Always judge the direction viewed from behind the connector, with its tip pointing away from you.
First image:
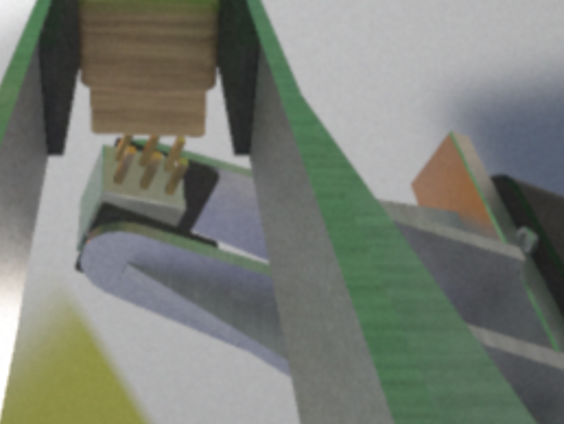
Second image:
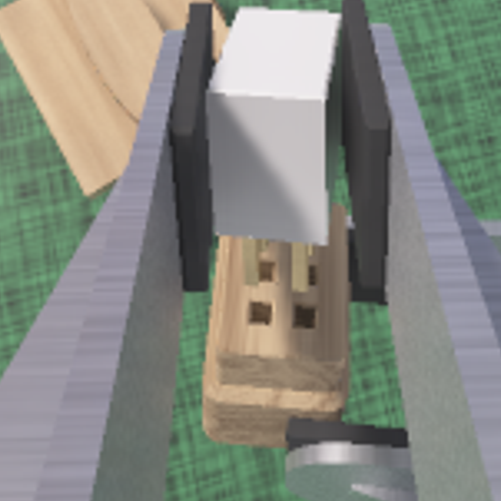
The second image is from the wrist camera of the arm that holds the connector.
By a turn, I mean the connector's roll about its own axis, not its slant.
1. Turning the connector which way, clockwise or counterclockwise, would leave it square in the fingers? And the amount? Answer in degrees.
Counterclockwise, 10°

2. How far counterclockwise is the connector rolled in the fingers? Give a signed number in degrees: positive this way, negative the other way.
-10
